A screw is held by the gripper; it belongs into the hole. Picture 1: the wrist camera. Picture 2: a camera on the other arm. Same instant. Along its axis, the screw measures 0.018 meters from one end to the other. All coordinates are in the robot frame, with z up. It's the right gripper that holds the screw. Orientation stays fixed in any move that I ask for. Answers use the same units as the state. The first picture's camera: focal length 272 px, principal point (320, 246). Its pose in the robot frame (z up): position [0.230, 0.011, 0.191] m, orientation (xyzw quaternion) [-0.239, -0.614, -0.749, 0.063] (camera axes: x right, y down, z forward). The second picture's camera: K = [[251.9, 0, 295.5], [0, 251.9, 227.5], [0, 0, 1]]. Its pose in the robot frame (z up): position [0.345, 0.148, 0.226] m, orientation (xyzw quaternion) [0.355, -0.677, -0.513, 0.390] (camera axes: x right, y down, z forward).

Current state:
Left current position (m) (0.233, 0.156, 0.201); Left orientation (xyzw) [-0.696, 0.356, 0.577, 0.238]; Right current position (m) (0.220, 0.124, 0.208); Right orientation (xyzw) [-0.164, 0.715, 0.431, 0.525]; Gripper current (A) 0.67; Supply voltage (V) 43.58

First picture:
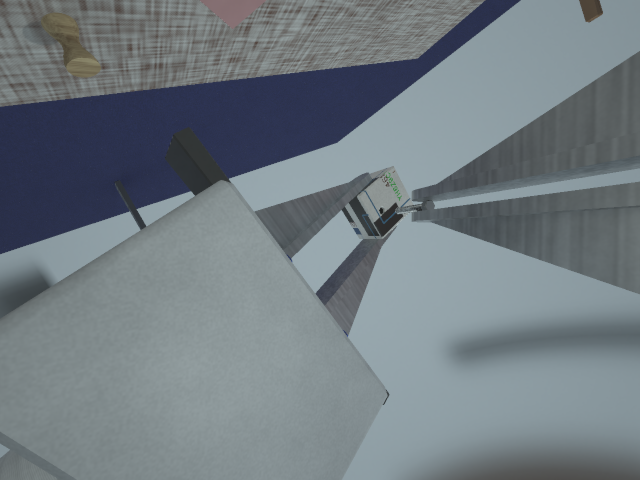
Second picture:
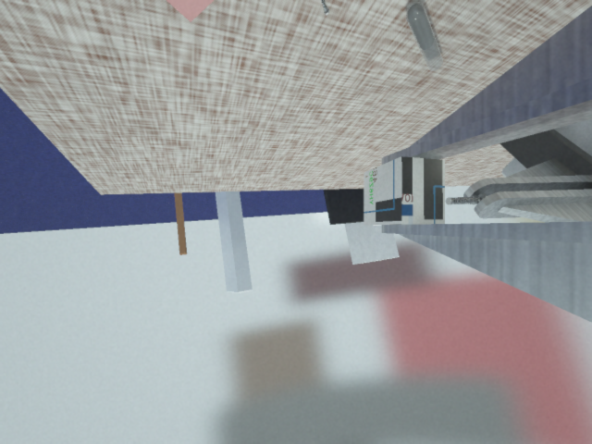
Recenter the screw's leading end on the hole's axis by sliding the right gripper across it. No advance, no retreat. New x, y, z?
(0.220, 0.124, 0.207)
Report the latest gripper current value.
0.67 A
